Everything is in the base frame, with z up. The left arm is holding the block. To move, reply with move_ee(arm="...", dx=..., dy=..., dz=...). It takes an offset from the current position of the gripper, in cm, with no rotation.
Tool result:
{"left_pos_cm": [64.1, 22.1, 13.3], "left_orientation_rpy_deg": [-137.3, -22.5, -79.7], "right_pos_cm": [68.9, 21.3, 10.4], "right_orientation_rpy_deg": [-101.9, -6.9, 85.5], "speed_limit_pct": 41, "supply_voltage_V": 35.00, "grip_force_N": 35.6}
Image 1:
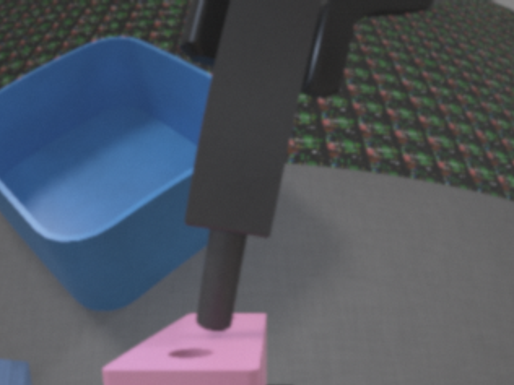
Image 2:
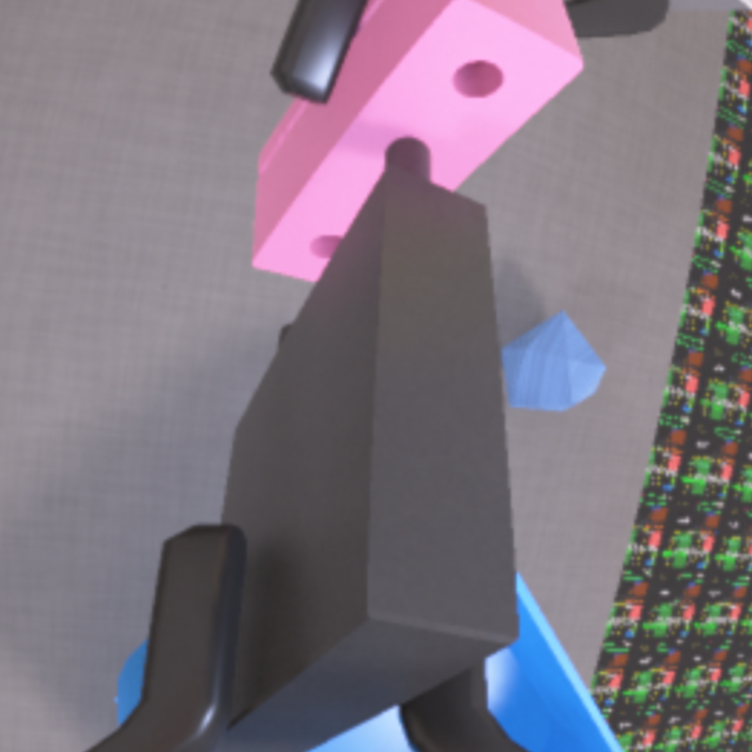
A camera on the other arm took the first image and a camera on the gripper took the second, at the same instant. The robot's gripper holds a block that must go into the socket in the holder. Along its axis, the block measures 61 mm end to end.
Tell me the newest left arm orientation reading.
[-137.3, -22.5, -79.7]
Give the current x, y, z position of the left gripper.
[64.1, 22.1, 13.3]
